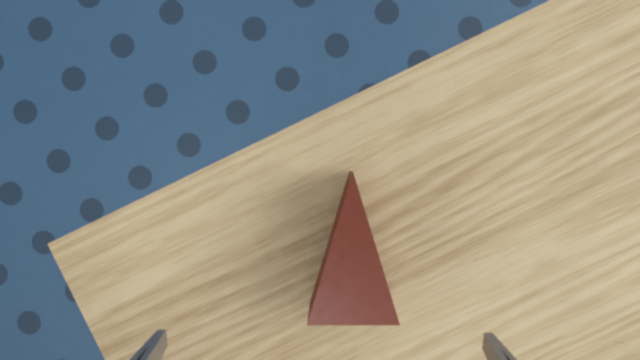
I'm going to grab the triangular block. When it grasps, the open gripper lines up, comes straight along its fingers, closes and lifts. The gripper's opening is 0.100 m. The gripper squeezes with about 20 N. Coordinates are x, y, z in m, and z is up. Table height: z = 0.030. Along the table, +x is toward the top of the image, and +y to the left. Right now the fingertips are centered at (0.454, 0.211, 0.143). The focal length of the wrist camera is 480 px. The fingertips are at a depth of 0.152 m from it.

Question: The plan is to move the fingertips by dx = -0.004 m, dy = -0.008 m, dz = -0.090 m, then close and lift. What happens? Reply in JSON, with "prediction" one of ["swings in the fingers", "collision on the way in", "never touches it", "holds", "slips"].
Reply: {"prediction": "holds"}

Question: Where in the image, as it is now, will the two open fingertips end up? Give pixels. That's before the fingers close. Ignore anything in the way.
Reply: (242, 280) and (440, 282)

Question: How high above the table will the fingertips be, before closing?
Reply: 0.023 m
